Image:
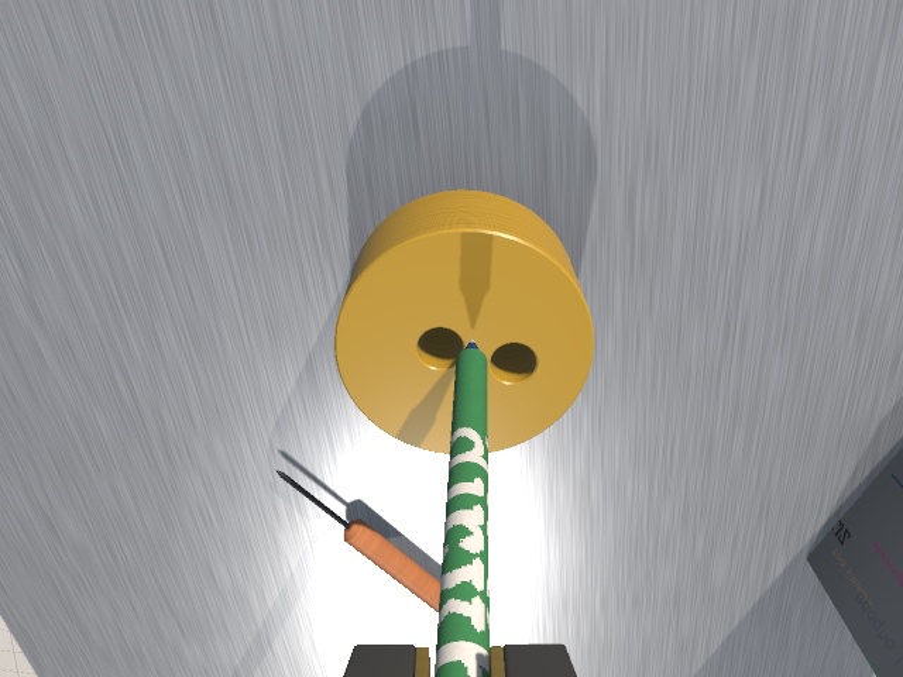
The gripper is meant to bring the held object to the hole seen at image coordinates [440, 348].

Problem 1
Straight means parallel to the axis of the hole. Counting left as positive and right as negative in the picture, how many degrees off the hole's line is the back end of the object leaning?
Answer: 2°
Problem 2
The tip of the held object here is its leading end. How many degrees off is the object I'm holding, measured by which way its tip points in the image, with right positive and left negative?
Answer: 2°
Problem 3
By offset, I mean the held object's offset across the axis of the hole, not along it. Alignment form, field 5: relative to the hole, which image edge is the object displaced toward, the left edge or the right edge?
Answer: Right edge
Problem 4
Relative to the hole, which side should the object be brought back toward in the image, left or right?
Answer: Left
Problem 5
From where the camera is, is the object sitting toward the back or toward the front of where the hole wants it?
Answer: front
